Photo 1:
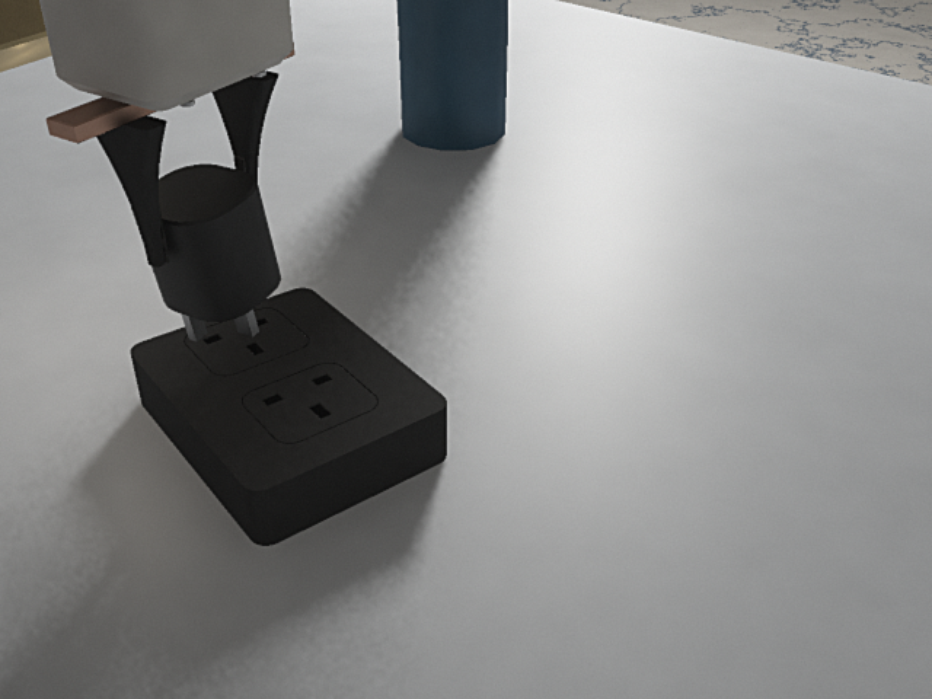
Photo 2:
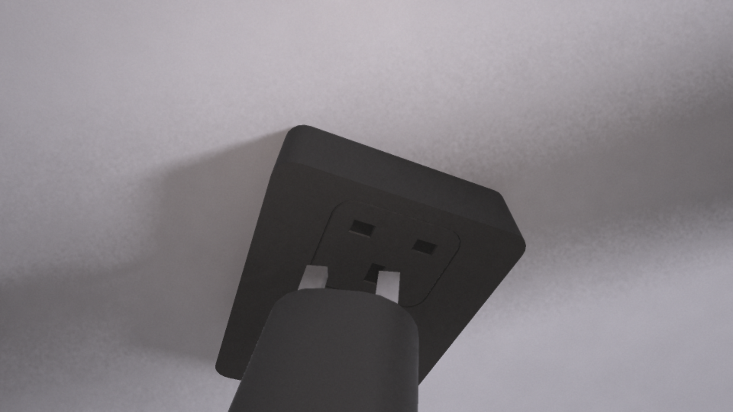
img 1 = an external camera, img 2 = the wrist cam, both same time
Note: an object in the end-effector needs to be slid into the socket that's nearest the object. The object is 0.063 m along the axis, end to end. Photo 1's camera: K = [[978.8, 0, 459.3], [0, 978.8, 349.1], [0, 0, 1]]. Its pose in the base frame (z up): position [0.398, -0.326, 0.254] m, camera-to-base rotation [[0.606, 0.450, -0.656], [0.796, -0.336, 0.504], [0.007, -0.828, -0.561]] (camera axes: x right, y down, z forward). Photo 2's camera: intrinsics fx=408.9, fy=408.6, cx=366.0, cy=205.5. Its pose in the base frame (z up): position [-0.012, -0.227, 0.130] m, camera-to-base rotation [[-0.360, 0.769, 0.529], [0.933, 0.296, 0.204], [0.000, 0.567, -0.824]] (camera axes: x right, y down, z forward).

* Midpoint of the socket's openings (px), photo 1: (246, 340)
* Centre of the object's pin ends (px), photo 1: (234, 328)
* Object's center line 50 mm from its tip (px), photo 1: (202, 221)
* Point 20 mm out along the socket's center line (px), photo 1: (241, 299)
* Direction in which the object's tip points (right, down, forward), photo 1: [0.10, 0.78, 0.62]
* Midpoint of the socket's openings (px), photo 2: (382, 259)
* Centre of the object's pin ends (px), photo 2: (353, 295)
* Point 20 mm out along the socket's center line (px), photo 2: (384, 304)
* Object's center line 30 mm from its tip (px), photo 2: (336, 378)
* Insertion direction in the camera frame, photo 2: [0.00, -0.57, 0.82]
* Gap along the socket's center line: 12.7 mm
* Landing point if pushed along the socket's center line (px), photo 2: (354, 267)
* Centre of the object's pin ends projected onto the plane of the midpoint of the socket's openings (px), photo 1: (238, 353)
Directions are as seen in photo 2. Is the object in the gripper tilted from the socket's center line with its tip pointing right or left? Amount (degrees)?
Right, 7 degrees
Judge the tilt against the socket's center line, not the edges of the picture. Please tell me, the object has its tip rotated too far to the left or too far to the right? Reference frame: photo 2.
Too far to the right.
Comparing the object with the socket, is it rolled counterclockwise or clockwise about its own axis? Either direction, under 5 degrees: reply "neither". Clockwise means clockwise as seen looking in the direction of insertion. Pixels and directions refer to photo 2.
Counterclockwise
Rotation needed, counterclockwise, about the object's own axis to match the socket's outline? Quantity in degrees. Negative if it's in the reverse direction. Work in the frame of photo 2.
-21
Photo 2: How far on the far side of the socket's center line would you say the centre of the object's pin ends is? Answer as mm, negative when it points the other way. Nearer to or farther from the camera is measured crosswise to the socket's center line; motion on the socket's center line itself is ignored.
4.0
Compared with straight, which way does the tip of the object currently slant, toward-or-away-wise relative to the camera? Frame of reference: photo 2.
Away from the camera
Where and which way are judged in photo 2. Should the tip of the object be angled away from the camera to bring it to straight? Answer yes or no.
no
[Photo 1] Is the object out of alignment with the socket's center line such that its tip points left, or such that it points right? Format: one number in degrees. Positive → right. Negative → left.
7
